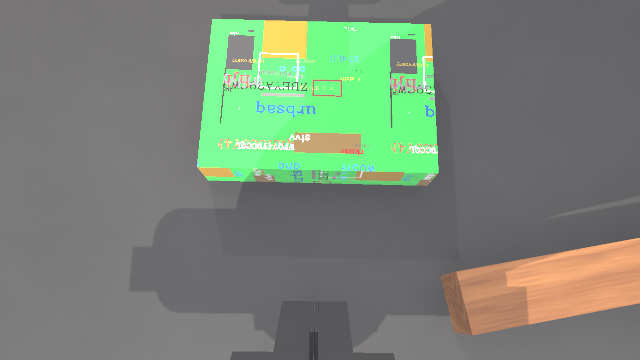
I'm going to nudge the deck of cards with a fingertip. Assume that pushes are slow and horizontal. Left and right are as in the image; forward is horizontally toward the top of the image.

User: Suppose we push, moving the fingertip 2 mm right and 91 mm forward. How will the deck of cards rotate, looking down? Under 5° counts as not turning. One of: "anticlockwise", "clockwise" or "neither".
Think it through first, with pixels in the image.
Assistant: The push goes from (314, 326) to (319, 98).
In the image, it goes mostly up.
The center of mass is at (319, 102).
The push's line passes through the center of mass.
Pushing up, through the center of mass, slides it with almost no turn.
Answer: neither
